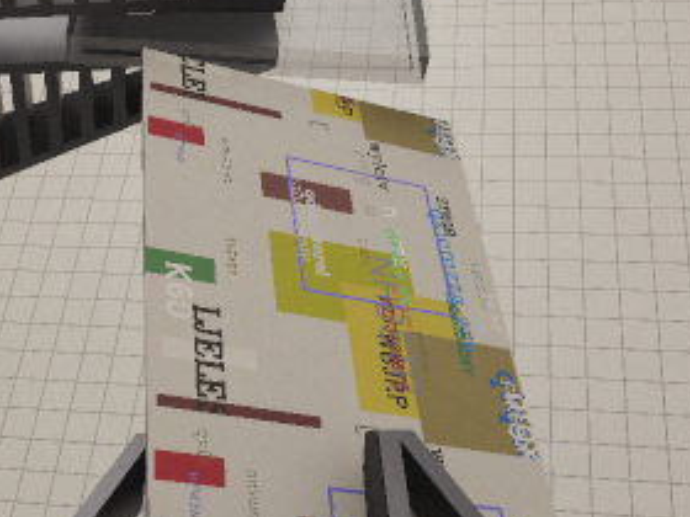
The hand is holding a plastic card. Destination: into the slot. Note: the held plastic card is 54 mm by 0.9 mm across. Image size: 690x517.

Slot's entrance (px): [247, 60]
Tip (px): [302, 87]
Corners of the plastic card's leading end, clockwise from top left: [151, 48], [443, 119], [440, 123], [149, 53]
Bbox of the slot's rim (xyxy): [87, 47, 406, 72]
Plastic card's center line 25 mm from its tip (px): [319, 201]
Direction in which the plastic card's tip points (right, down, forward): [-0.05, -0.79, 0.61]
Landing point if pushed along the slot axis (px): [302, 67]
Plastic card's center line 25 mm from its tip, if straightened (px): [305, 200]
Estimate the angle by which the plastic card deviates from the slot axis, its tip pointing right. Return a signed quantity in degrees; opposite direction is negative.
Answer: -5
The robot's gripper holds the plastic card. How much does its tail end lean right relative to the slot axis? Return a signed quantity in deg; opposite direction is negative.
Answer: 5
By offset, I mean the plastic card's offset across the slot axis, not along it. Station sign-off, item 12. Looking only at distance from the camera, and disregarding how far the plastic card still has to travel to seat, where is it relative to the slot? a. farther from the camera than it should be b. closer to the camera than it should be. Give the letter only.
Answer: a
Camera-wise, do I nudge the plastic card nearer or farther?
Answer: nearer
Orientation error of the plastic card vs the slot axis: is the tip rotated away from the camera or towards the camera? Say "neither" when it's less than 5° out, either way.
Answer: neither
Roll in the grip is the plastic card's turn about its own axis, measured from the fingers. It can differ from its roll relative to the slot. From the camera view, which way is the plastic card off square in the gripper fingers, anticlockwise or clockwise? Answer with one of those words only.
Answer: clockwise
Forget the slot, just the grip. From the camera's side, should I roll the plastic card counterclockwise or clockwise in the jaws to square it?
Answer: counterclockwise
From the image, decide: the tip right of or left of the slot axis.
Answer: Right
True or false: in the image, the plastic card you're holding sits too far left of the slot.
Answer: False
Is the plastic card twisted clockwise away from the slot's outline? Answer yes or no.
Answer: Yes
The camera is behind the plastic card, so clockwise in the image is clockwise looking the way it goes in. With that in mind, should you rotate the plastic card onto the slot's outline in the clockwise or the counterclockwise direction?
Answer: Rotate it in the counterclockwise direction.
